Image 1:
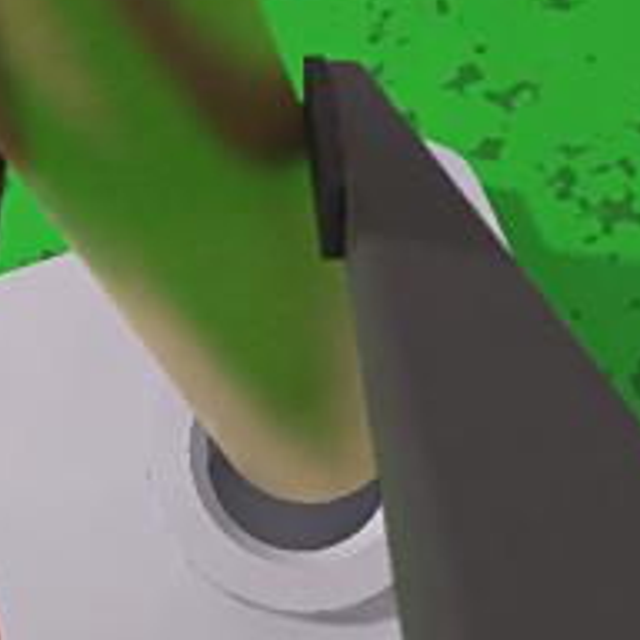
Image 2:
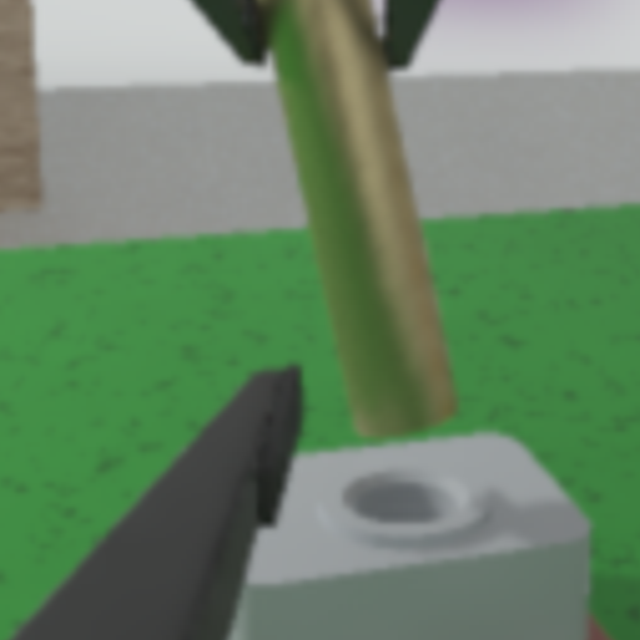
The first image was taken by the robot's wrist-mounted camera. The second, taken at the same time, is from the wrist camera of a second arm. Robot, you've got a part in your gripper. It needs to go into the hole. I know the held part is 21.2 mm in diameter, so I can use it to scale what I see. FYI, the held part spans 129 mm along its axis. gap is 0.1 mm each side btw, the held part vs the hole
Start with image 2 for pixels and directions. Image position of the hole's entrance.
(405,495)

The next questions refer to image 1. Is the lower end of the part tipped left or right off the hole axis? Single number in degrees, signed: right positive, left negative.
+12

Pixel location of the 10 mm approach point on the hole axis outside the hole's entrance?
(305,426)

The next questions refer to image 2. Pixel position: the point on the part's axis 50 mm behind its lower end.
(353,171)

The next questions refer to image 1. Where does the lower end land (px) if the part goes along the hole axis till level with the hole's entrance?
(300,442)

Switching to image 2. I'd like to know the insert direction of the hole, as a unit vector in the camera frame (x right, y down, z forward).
[-0.03, 0.97, 0.24]

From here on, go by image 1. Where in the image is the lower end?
(309,401)

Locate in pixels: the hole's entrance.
(300,450)

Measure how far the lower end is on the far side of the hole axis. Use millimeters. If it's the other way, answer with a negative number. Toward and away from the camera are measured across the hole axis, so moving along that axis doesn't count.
+0.9

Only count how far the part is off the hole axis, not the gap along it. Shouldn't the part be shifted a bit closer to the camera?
Yes

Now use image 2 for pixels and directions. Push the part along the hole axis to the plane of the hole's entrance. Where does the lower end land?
(406,493)

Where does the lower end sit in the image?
(407,415)

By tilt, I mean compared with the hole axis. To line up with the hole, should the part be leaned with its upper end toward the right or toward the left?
Its upper end should be leaned toward the right.
